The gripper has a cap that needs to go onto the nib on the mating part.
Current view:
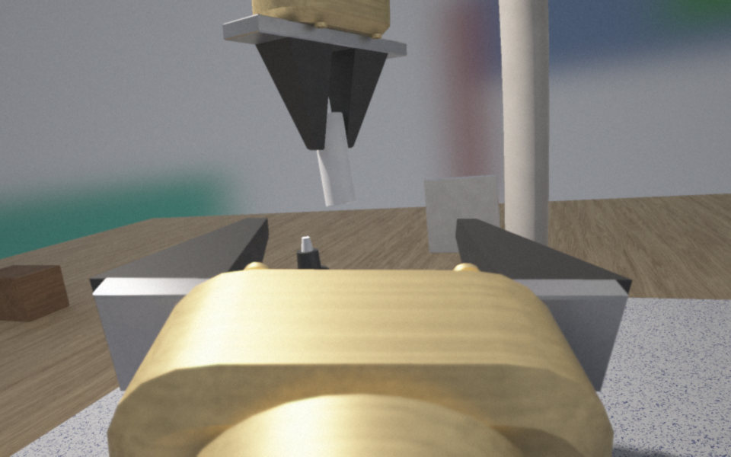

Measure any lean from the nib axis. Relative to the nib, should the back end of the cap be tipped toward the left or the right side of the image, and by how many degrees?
Toward the right side, 2.8 degrees

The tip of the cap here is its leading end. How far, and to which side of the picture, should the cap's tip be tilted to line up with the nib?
2.8° to the left

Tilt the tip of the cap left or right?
Left

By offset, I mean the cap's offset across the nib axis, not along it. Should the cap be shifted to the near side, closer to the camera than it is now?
Yes

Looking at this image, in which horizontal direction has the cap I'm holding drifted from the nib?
To the right.

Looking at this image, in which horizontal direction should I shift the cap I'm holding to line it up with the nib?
To the left.

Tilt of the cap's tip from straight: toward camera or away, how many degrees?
Toward, 7.2°

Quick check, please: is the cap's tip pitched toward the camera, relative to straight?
Yes

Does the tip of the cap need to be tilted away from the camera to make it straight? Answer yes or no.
yes
